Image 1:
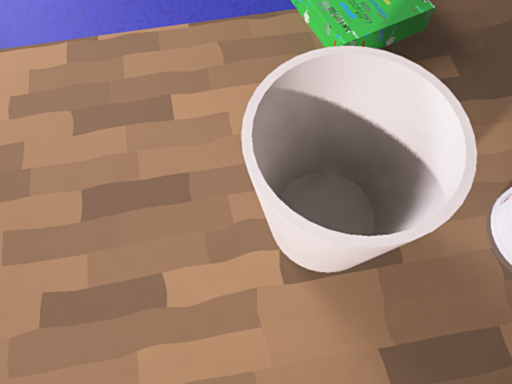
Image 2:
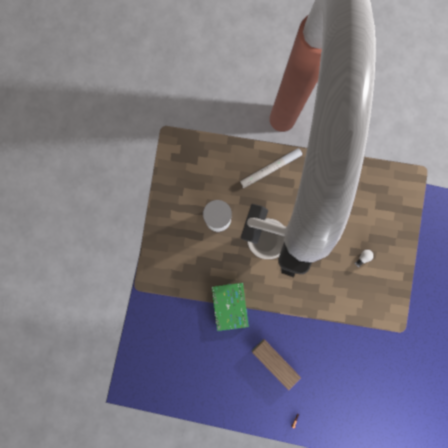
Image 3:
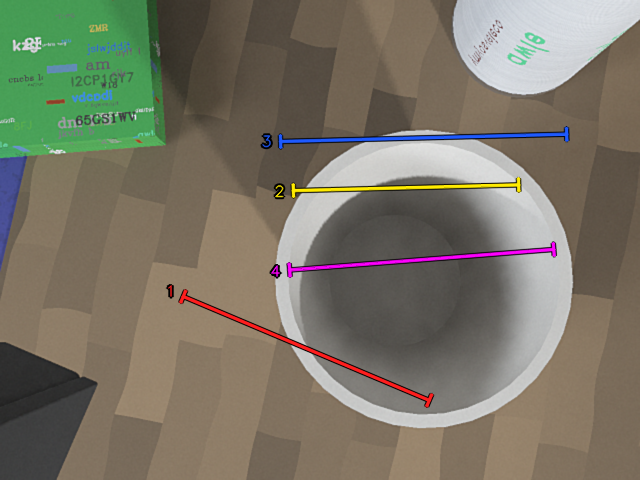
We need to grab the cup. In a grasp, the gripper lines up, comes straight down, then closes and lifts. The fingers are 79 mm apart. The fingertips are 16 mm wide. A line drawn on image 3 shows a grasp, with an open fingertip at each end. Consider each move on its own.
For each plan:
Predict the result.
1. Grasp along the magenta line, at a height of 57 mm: A finger hits the cup on the way in.
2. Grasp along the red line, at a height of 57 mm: A finger hits the cup on the way in.
